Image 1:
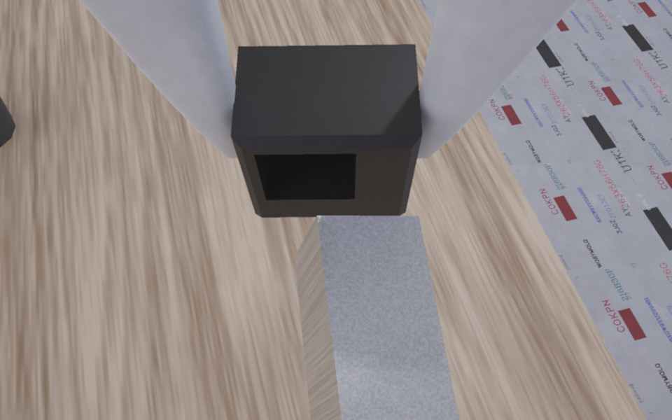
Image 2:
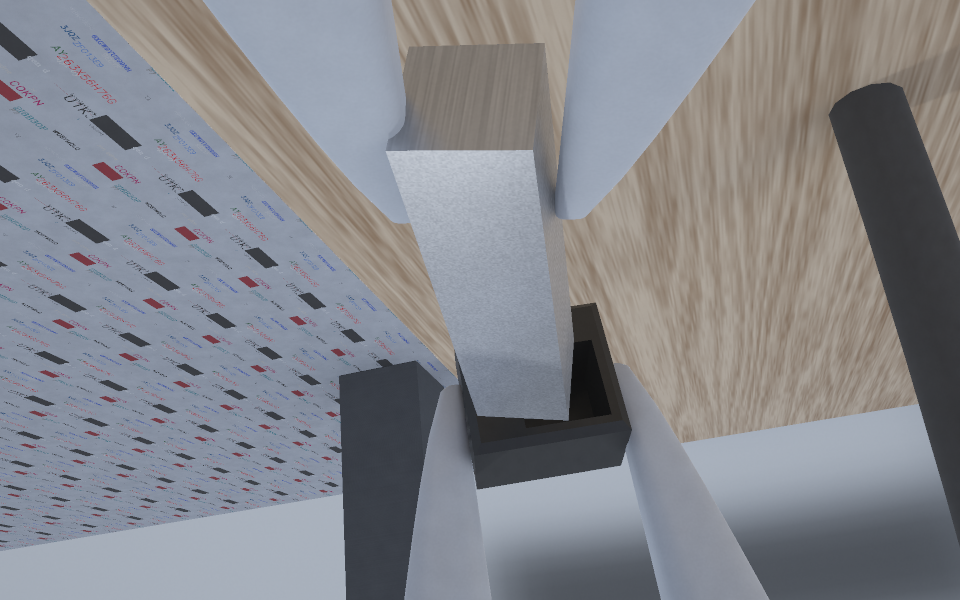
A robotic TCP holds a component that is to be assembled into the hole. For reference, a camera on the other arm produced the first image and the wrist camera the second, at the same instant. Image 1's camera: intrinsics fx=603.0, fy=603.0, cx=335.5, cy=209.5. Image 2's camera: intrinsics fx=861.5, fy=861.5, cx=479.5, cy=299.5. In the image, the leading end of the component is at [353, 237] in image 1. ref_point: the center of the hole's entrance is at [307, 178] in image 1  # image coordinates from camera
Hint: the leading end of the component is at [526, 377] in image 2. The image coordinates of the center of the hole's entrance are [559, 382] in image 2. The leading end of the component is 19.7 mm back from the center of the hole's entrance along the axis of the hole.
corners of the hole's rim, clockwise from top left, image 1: [253, 154], [356, 153], [354, 199], [265, 200]
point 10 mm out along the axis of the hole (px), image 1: [307, 212]
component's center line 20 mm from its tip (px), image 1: [365, 318]
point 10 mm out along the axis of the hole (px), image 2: [561, 366]
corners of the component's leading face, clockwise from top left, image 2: [487, 336], [573, 339], [568, 420], [477, 415]
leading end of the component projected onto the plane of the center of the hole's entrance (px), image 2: [524, 408]
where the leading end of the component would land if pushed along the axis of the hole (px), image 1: [352, 166]
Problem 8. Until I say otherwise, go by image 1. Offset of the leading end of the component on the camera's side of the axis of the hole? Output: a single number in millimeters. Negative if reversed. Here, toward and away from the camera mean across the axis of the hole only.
+6.7
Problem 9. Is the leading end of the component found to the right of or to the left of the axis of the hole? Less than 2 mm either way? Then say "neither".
right
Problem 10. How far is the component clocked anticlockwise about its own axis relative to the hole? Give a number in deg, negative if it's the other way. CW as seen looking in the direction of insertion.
-16
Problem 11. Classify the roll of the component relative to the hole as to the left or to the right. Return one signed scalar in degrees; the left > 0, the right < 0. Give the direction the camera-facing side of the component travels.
-16
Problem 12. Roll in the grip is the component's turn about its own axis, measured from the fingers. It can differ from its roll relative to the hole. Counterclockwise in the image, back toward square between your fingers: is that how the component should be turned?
Yes
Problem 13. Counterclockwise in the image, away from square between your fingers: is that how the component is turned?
No
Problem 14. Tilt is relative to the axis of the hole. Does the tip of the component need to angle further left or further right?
Further right
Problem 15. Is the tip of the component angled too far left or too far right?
Too far left
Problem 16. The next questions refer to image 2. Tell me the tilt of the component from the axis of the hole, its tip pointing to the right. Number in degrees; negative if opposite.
+7
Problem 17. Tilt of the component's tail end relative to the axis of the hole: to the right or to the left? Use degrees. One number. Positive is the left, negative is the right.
+7
